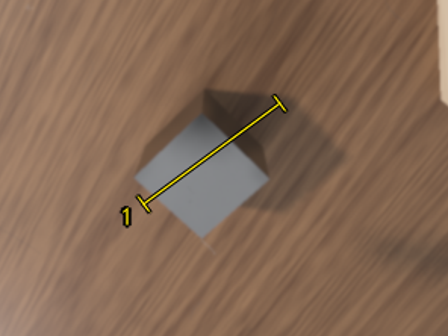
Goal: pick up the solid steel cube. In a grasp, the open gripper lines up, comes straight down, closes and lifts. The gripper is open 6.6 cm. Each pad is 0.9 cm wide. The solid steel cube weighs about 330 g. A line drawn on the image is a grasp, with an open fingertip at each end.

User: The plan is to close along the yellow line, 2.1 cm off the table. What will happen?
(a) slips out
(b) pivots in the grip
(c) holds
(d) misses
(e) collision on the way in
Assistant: c
